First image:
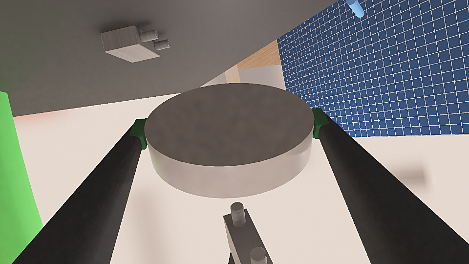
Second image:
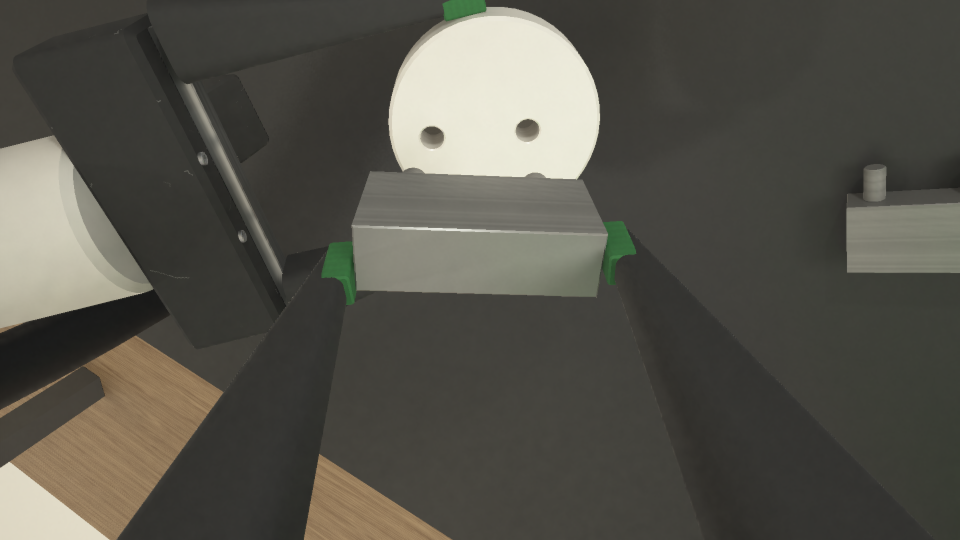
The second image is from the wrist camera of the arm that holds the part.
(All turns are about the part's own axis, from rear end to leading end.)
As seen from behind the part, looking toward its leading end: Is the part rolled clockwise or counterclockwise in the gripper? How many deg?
clockwise, 7 degrees
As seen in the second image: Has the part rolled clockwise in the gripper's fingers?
yes
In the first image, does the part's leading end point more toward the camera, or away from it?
toward
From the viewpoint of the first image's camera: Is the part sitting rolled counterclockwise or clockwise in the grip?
counterclockwise
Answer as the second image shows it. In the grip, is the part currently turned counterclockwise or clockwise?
clockwise
